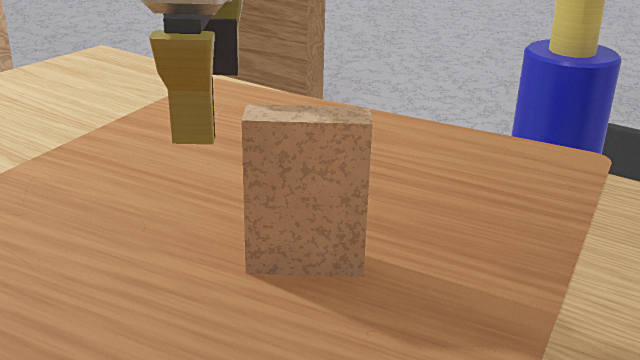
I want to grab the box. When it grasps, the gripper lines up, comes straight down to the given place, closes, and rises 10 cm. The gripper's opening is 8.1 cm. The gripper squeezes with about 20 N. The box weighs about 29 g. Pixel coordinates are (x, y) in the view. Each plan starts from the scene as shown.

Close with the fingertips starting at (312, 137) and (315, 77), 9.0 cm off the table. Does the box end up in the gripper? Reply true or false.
false

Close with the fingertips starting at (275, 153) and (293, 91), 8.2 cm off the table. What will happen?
It's held firmly, and lifts cleanly.

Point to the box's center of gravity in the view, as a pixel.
(306, 192)

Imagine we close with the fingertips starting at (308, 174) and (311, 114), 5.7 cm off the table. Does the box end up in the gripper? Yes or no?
No

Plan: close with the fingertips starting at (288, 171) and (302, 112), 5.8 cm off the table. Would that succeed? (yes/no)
no

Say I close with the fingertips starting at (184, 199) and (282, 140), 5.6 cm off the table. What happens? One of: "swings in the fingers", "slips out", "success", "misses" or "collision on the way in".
slips out

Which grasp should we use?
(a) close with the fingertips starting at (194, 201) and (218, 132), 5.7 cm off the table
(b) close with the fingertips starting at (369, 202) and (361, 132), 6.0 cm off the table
(b)

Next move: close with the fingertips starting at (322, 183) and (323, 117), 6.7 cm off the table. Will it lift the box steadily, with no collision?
Yes

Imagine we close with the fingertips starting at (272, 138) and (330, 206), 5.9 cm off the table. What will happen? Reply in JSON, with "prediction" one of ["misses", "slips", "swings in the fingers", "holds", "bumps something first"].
{"prediction": "holds"}

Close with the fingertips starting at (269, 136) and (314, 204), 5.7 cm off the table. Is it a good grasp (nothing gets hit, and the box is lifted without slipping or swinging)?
Yes
